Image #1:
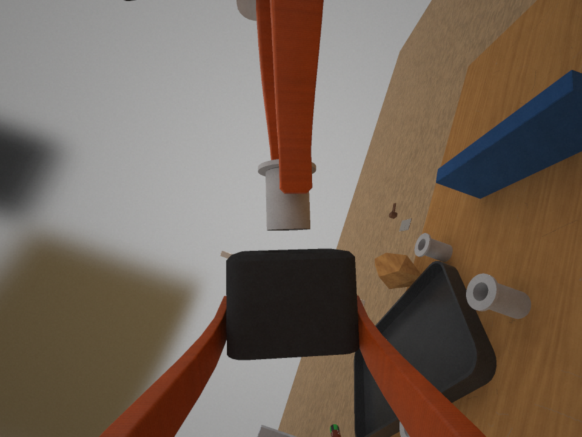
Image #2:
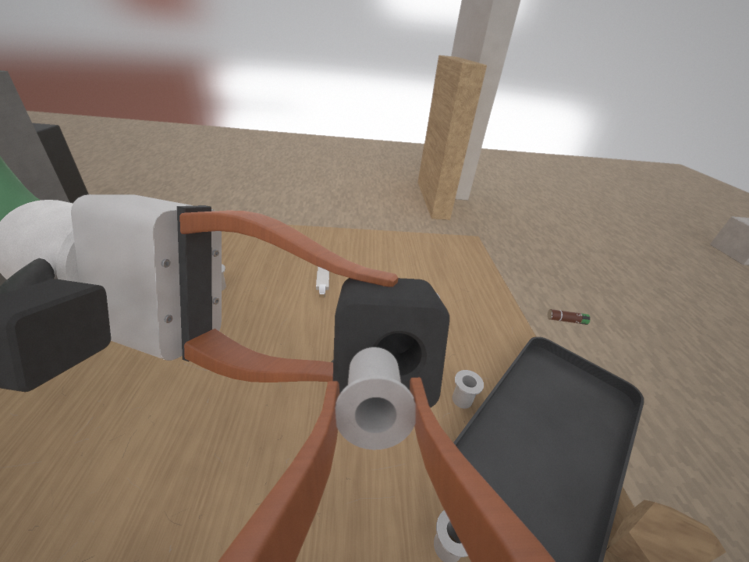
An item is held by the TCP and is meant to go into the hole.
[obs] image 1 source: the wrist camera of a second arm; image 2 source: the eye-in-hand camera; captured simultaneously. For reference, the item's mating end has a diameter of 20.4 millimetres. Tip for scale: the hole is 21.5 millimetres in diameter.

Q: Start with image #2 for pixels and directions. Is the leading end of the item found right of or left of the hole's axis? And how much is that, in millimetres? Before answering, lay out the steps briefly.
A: Leading end at (373, 369), hole at (398, 357)
Gap along the axis ≈ 10.3 mm
Pushed straight in, it lands at (373, 357)
Its miss has a component of 25.0 px left
Scale that way ≈ 2.23 px/mm
Offset = 25.0 / 2.23 = 11.2 mm
Answer: left, 11.2 mm
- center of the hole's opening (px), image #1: (286, 251)
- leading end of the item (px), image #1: (288, 229)
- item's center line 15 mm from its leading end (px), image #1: (287, 197)
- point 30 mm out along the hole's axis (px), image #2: (406, 396)
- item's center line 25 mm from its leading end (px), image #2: (375, 406)
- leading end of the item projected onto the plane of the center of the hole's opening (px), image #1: (289, 251)
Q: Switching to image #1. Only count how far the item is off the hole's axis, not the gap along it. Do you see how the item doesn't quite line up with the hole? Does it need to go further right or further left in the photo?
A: It needs to go further left.
